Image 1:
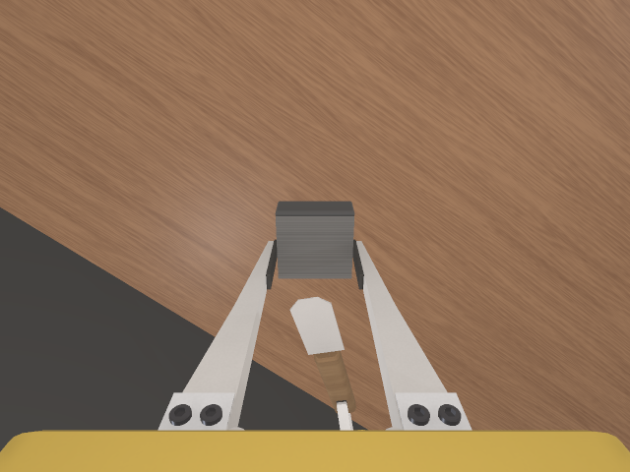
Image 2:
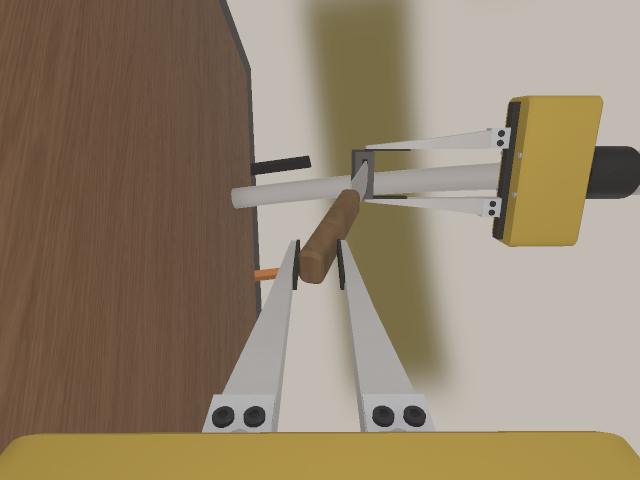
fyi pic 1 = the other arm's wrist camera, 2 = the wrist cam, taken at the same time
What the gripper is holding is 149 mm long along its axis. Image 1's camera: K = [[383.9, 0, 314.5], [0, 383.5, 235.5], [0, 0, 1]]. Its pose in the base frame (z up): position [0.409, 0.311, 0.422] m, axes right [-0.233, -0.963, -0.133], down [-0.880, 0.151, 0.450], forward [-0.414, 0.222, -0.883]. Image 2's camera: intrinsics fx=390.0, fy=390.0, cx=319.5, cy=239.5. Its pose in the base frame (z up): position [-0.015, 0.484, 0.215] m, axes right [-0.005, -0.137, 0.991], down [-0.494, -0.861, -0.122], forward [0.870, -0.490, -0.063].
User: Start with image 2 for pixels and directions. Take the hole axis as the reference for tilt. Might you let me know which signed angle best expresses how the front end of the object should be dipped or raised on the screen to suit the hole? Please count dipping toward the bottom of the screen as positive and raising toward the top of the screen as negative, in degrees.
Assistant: +12°

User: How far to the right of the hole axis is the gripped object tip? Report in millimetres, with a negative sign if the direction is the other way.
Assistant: 0.0

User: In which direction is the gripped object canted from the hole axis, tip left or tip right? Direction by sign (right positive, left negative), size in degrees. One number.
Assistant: 17

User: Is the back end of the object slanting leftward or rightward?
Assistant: It slants leftward.

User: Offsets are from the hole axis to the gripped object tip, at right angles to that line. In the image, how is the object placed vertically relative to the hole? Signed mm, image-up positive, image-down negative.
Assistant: +4.3 mm

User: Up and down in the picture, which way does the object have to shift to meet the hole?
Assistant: Down
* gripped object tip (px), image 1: (307, 298)
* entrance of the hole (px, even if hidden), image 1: (314, 271)
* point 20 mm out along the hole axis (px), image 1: (314, 300)
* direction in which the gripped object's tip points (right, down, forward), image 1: [-0.20, -0.72, -0.66]
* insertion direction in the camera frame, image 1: [0.00, -0.90, -0.43]
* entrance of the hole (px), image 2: (364, 176)
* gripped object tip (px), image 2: (367, 173)
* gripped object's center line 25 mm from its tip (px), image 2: (361, 184)
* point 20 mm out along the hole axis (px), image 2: (367, 179)
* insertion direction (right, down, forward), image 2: [0.00, -0.28, 0.96]
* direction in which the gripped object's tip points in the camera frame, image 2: [0.29, -0.45, 0.84]
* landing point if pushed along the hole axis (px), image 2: (364, 171)
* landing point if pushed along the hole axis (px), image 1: (307, 271)

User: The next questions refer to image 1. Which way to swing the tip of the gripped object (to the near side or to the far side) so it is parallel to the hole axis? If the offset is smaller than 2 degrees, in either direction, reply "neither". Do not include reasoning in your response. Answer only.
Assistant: far side

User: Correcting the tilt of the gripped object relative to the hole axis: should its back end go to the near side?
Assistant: yes
